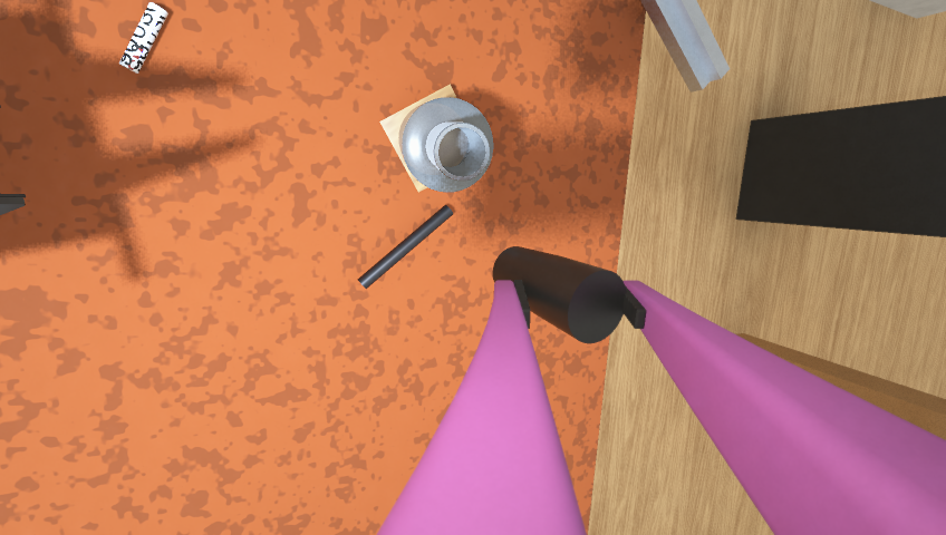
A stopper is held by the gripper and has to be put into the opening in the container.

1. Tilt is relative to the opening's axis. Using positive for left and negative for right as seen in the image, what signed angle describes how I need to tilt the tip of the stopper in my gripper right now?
-18°
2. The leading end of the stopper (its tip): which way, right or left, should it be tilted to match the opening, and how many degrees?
Right, 18°
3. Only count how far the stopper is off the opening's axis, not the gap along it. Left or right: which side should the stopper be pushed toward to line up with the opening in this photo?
left
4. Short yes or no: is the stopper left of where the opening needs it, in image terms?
No
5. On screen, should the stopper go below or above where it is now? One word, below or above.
above
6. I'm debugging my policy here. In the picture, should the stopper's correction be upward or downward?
Upward
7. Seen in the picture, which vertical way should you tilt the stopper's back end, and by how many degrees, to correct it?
Down, 2°
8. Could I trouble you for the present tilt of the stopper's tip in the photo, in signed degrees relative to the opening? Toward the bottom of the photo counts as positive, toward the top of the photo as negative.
+2°
